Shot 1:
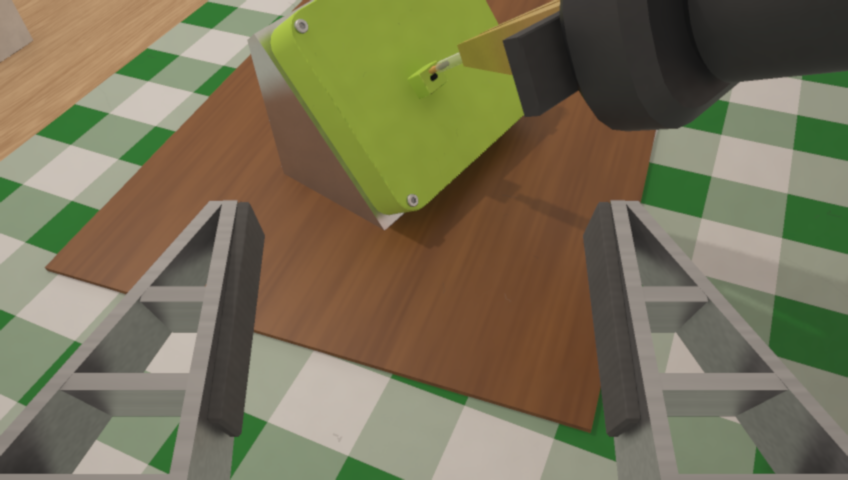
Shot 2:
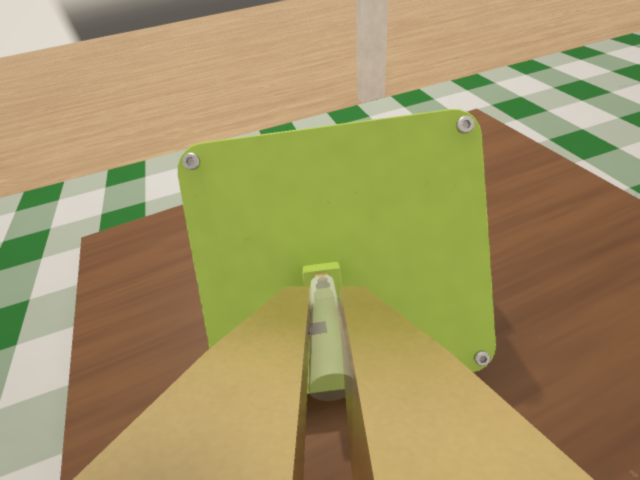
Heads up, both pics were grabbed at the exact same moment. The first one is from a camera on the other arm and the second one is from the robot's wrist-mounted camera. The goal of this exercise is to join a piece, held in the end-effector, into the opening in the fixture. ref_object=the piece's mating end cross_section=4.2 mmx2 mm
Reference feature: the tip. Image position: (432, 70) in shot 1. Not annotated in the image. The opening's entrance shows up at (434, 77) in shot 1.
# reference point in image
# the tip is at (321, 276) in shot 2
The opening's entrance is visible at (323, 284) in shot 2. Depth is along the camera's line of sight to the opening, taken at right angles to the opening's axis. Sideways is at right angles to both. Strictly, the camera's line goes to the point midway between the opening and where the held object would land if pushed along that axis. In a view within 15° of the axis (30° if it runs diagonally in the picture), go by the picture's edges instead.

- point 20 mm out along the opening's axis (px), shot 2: (324, 305)
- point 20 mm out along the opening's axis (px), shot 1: (465, 62)
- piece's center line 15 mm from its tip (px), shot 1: (456, 59)
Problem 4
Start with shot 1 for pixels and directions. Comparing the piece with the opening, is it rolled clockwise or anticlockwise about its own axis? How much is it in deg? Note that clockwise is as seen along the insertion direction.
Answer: anticlockwise, 2°
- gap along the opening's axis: 1.2 mm
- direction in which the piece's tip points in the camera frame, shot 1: [-0.60, 0.07, 0.80]
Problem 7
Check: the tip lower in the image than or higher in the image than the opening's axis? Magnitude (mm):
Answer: higher, 2.7 mm
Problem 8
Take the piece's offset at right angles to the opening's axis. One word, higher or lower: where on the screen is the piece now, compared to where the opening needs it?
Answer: higher
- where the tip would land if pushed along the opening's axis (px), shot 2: (321, 275)
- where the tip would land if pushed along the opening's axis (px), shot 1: (430, 71)
